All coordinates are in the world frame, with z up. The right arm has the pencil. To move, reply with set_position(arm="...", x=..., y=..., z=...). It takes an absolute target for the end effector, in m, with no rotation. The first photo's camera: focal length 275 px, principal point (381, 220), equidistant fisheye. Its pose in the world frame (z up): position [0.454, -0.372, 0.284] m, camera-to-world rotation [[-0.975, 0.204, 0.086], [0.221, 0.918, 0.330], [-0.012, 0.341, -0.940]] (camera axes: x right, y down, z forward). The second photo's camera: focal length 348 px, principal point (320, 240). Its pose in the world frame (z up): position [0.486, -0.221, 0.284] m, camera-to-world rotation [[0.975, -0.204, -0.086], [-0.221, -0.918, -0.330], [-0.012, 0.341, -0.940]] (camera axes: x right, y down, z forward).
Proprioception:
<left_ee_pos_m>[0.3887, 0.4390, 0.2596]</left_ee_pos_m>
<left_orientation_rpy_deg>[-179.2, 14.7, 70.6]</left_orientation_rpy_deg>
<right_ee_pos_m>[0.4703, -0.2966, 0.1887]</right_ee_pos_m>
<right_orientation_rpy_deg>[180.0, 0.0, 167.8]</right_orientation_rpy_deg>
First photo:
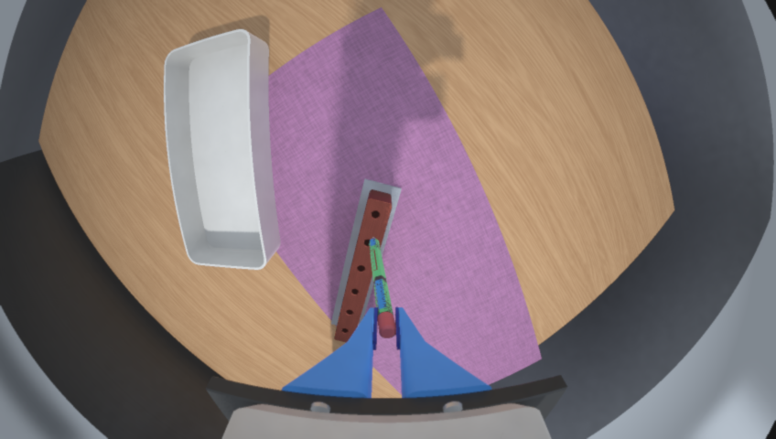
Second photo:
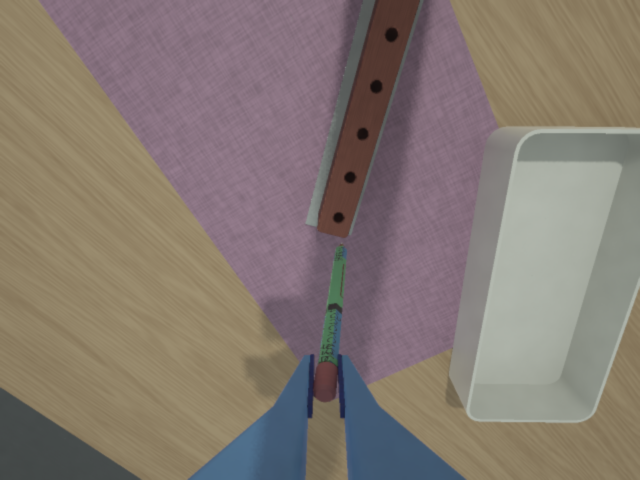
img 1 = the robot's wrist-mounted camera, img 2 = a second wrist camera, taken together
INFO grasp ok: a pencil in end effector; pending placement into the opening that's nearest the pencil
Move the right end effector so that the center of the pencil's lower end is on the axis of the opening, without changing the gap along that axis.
set_position(arm="right", x=0.4704, y=-0.2966, z=0.1887)

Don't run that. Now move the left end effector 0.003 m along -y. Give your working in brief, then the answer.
Now at [0.3887, 0.4390, 0.2596]
Move by [0.0000, -0.0030, 0.0000]
x: 0.3887 + 0.0000 = 0.3887
y: 0.4390 - 0.0030 = 0.4360
z: 0.2596 + 0.0000 = 0.2596
So: set_position(arm="left", x=0.3887, y=0.4360, z=0.2596)
